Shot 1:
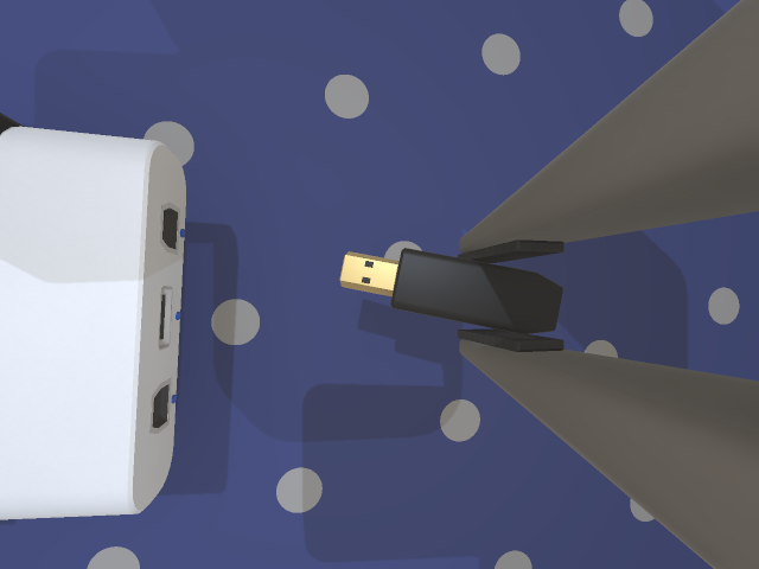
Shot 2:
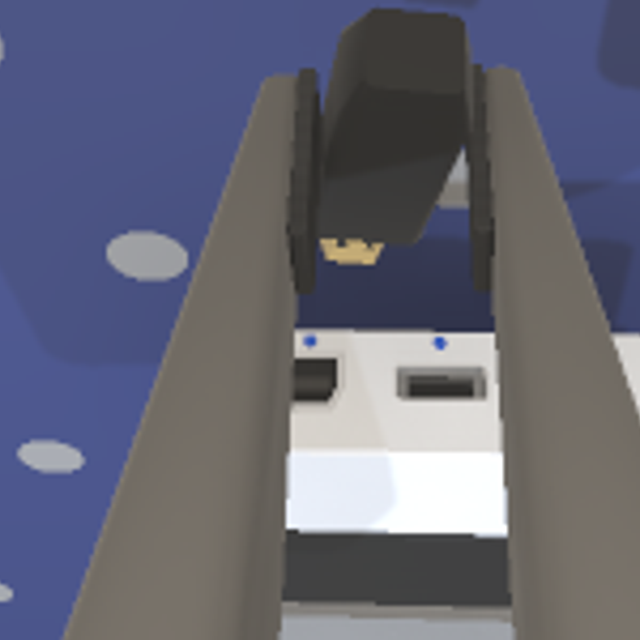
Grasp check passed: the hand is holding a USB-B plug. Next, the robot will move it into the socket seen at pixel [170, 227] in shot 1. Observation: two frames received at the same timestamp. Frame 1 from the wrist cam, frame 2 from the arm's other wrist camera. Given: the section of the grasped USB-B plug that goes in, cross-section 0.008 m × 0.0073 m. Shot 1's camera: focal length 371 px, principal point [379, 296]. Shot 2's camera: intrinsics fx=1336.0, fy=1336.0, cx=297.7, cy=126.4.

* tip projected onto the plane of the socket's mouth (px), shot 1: [165, 258]
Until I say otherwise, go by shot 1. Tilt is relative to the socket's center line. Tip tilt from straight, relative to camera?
15° away from the camera.
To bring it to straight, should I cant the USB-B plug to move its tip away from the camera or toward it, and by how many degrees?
Tip toward the camera, 15°
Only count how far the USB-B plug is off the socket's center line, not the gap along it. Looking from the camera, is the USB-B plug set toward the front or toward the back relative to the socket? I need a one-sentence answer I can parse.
It is set toward the front.
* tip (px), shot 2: [351, 235]
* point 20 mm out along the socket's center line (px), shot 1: [266, 234]
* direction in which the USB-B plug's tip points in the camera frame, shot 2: [-0.10, 0.45, 0.89]
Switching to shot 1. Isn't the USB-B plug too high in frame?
No
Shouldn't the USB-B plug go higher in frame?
Yes
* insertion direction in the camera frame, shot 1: [-0.99, -0.05, -0.16]
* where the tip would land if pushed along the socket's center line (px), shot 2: [354, 392]
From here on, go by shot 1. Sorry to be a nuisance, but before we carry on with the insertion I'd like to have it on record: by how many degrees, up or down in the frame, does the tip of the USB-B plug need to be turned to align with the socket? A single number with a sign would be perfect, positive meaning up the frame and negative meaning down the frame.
-7°
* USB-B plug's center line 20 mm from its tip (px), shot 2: [375, 166]
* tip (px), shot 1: [344, 269]
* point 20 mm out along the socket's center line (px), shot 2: [302, 302]
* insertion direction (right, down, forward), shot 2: [0.04, 0.66, 0.75]
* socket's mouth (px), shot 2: [308, 380]
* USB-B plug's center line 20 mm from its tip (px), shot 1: [432, 286]
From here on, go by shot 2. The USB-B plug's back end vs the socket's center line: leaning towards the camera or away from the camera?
towards
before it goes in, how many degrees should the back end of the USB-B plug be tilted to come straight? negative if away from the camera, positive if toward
-15°
